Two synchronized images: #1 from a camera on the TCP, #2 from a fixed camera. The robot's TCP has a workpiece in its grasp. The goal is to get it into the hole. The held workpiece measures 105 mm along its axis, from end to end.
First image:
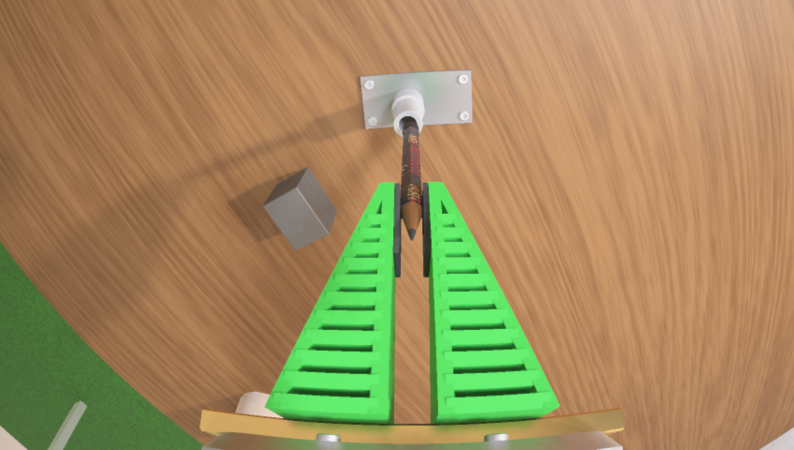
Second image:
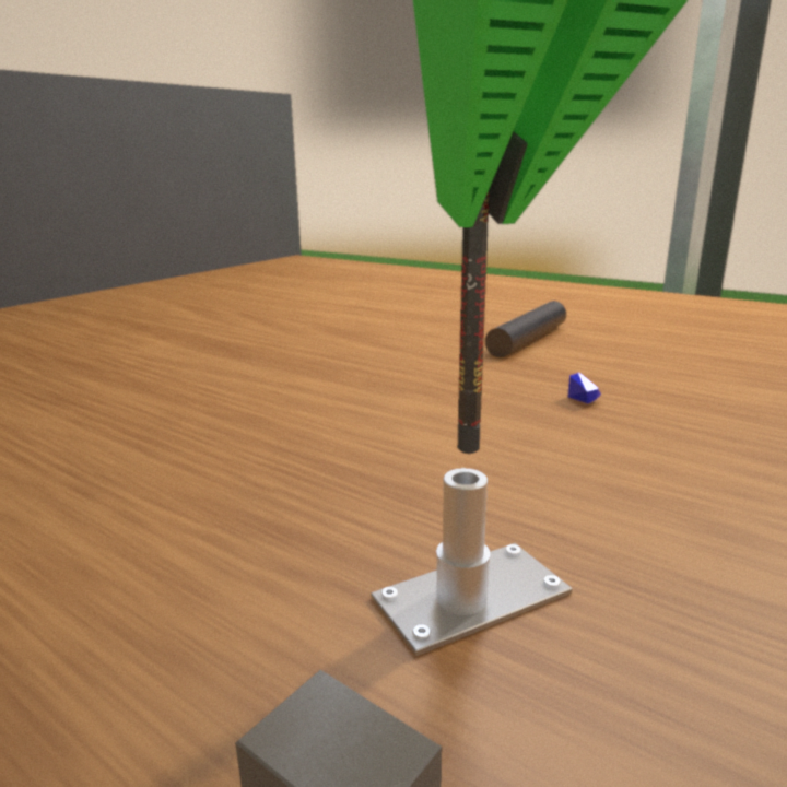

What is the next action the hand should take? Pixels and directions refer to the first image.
Move the workpiece 2 mm to the left and 1 mm away from the viewer. Then slide it straight in.
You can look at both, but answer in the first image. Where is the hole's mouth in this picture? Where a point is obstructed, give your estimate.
(407, 124)
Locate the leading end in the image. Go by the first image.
(410, 128)
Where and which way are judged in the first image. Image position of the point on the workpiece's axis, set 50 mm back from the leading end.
(411, 164)
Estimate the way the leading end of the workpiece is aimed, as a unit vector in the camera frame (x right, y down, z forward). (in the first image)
[0.02, -0.49, 0.87]
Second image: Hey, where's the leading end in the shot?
(468, 450)
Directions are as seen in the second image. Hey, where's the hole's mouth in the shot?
(465, 478)
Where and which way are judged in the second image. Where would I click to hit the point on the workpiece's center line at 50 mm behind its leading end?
(472, 309)
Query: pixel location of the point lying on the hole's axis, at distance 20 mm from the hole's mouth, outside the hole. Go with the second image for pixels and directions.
(466, 425)
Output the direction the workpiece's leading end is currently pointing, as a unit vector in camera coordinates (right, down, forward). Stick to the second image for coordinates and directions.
[0.02, 0.93, 0.36]
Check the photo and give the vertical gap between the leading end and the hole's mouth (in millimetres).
10 mm
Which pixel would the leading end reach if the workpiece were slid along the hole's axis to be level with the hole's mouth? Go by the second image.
(467, 475)
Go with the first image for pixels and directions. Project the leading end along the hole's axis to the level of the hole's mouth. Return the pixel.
(410, 122)
